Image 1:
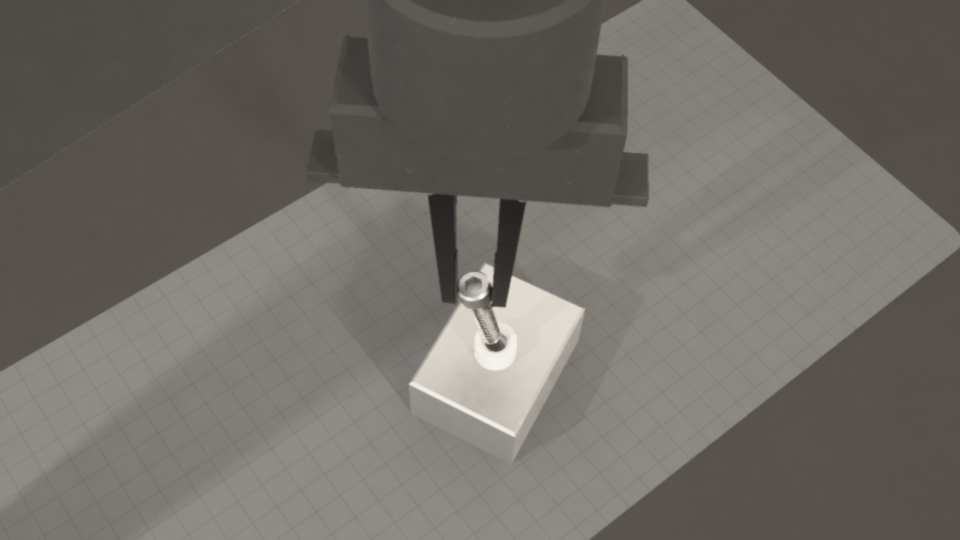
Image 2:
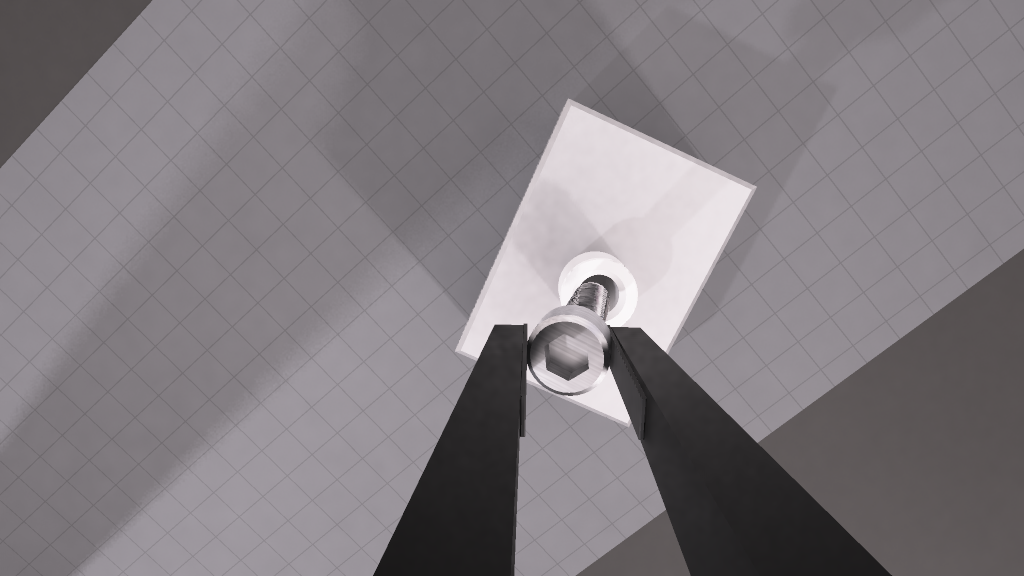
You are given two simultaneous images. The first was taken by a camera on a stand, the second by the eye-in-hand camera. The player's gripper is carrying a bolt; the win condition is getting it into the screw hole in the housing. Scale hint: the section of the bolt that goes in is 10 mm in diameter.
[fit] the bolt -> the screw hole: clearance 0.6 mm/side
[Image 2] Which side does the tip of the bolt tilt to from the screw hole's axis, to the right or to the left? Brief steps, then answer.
Tip at [591, 300]
30 mm back along its center line: [578, 330]
If it were straight, that would be at [606, 332]
The difference has a component of 27.8 px to the left
At about 4.76 px/mm, that's 27.8 / 4.76 = 5.8 mm
Its rear end leans asin(5.8 / 30) = 11° that way, so its tip points to the right
So: Right
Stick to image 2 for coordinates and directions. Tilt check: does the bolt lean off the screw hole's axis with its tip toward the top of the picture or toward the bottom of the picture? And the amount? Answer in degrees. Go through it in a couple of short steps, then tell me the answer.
Tip at [591, 300]
30 mm back along its center line: [578, 330]
If it were straight, that would be at [606, 332]
The difference has a component of 0.3 px toward the top of the picture
At about 4.57 px/mm, that's 0.3 / 4.57 = 0.1 mm
Its rear end leans asin(0.1 / 30) = 0° that way
So: 0°
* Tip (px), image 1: [491, 335]
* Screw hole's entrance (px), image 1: [496, 340]
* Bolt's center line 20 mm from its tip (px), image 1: [484, 315]
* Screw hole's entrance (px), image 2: [599, 296]
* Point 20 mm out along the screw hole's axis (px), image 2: [609, 314]
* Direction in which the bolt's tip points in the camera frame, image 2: [0.23, -0.20, 0.95]
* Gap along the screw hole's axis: 4.5 mm
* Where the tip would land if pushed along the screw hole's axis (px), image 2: [589, 296]
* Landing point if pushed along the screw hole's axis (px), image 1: [490, 339]
